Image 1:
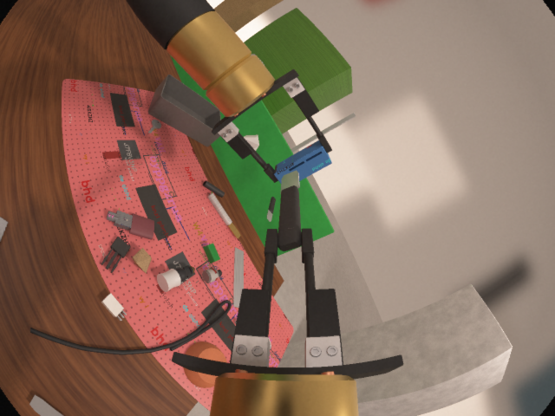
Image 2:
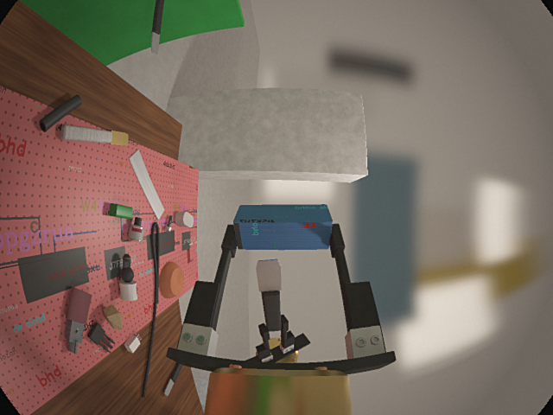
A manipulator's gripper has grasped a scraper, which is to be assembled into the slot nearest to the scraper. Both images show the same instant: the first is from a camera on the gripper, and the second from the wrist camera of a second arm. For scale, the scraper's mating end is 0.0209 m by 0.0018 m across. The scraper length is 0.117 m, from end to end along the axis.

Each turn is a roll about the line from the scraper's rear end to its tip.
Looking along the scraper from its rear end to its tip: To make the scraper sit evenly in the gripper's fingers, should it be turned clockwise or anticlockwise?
clockwise

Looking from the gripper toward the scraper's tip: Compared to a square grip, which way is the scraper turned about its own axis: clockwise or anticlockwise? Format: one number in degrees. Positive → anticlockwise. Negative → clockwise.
23

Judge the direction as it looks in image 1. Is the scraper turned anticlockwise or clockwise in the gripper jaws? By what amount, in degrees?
23 deg anticlockwise
